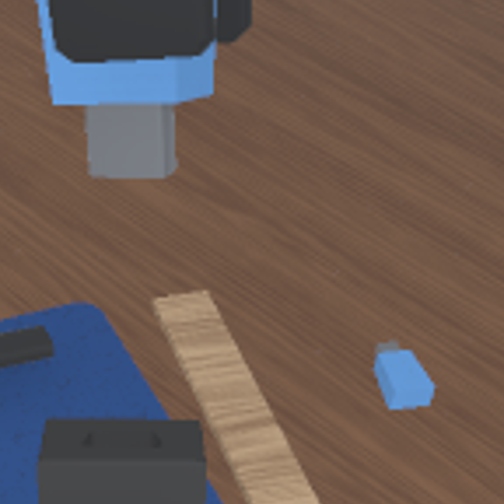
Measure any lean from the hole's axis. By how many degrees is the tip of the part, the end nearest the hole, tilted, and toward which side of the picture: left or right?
4° to the right
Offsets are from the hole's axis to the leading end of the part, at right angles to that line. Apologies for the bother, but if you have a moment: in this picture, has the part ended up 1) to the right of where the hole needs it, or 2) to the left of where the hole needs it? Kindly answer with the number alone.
1
